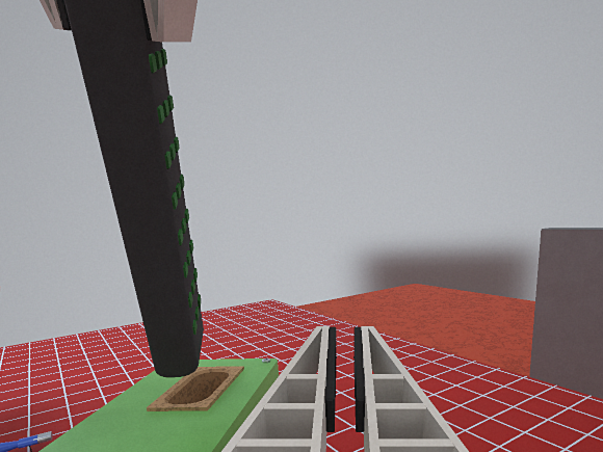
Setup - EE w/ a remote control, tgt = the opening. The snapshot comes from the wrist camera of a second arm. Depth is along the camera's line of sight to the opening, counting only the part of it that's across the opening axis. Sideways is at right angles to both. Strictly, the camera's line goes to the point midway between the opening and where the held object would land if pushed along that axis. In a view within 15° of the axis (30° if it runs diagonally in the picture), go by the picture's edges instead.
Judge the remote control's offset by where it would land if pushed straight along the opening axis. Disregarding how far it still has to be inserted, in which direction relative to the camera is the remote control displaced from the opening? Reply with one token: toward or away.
toward

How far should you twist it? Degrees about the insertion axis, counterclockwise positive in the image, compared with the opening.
-15.9

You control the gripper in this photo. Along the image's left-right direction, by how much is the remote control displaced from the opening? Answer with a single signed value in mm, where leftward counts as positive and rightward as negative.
+5.3 mm

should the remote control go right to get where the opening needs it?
yes

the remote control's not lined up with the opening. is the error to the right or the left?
to the left

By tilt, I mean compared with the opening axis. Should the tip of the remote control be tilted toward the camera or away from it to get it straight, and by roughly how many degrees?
Toward the camera, 21.0°
